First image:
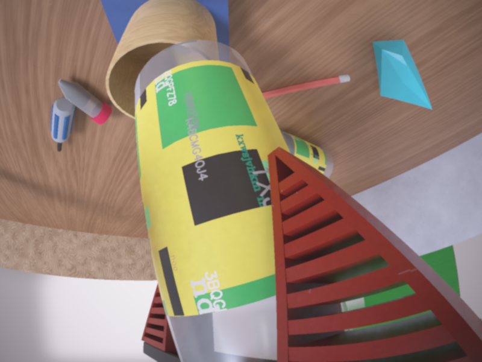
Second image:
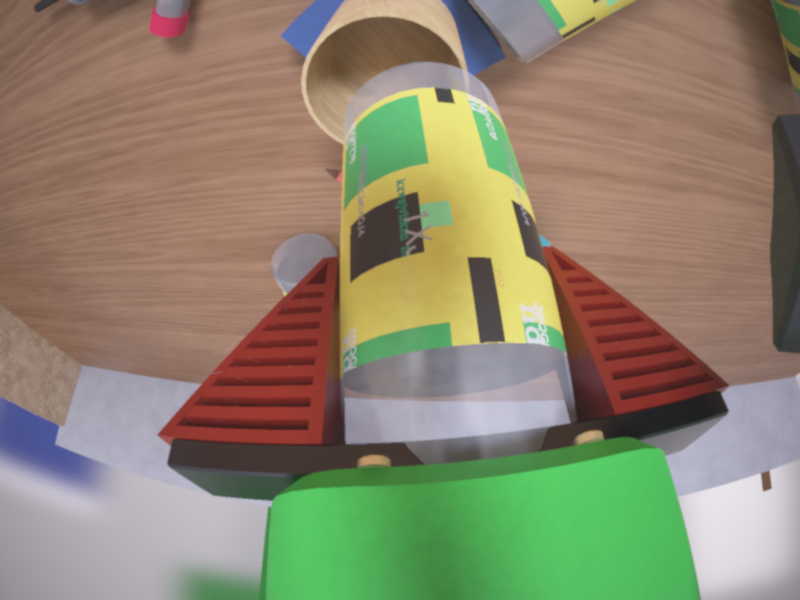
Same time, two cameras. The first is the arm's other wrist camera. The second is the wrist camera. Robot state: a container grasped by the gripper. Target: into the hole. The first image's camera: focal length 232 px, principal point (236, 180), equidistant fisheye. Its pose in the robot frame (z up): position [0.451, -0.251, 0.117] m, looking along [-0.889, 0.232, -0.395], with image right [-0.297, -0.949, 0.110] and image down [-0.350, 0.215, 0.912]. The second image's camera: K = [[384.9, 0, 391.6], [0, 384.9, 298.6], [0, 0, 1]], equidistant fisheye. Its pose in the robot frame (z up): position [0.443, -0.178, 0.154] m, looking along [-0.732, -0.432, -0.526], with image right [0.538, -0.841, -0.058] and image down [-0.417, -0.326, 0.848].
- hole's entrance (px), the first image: (162, 89)
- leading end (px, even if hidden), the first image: (192, 87)
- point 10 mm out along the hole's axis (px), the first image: (161, 104)
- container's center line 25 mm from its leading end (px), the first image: (203, 129)
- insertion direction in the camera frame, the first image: [-0.11, -0.91, 0.40]
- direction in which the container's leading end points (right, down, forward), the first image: [-0.28, -0.88, 0.38]
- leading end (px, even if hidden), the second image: (421, 122)
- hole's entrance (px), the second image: (384, 90)
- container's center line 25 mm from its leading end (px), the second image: (429, 175)
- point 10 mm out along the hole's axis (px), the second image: (382, 103)
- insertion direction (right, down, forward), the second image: [0.06, -0.85, 0.53]
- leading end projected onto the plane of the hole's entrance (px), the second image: (421, 114)
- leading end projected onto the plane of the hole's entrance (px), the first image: (192, 78)
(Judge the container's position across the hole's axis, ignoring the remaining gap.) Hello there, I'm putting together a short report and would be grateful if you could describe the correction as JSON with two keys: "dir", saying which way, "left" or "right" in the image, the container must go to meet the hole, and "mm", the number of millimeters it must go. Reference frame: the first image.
{"dir": "left", "mm": 14.1}
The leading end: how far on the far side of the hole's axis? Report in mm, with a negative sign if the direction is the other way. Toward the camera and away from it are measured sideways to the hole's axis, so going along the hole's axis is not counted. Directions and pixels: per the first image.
-7.5
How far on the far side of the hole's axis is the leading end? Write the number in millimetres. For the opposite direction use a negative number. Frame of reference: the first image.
-7.5
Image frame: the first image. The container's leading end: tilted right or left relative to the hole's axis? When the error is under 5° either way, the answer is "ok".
left
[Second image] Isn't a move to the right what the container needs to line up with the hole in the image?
No
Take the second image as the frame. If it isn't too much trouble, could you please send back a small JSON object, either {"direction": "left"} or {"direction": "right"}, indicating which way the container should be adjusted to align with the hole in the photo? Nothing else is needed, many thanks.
{"direction": "left"}
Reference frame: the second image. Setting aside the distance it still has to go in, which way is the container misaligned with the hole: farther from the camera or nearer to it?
Farther
